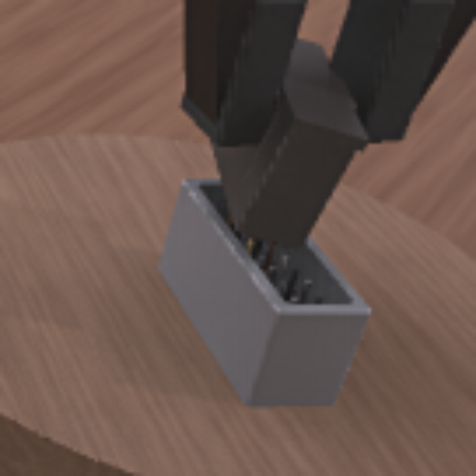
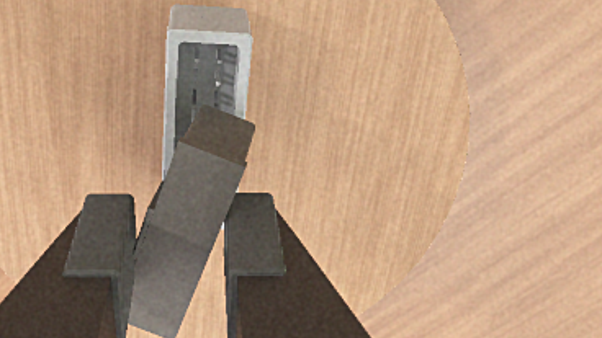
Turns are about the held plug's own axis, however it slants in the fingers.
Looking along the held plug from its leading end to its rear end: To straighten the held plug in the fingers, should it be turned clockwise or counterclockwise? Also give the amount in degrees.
clockwise, 19 degrees
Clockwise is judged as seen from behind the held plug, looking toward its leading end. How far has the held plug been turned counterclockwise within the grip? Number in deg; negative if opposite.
-19
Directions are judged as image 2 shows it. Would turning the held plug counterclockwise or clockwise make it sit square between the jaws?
counterclockwise
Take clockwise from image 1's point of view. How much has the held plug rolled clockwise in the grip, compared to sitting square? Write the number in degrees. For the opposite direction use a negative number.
+19
